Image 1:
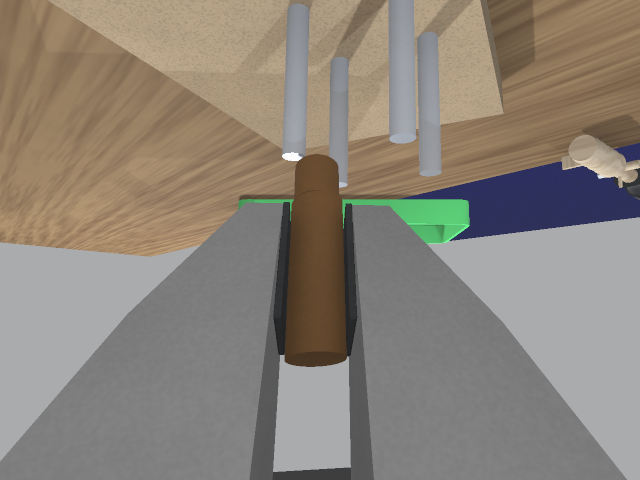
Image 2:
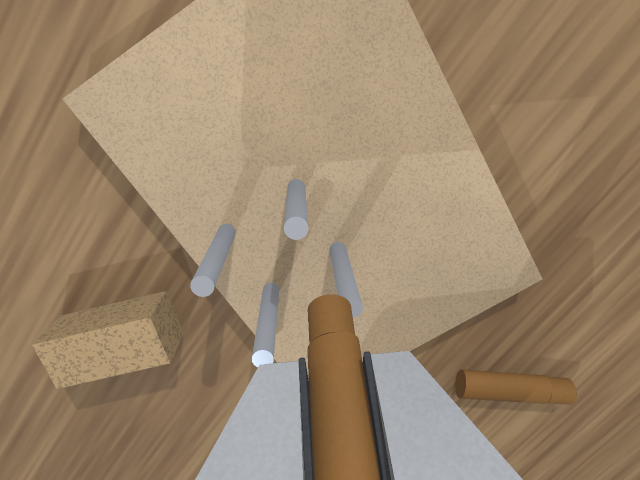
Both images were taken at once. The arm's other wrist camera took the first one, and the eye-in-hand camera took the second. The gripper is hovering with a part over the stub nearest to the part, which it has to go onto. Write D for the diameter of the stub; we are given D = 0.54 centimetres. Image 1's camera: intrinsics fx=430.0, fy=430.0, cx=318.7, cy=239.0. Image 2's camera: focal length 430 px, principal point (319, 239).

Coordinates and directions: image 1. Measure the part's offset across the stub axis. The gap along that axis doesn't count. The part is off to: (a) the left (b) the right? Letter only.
b

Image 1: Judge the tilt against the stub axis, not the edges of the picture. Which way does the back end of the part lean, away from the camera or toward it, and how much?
Toward the camera, 22 degrees.

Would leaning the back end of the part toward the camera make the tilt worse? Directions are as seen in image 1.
Yes

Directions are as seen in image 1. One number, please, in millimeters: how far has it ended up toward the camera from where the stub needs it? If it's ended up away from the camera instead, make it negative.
-1.7 mm
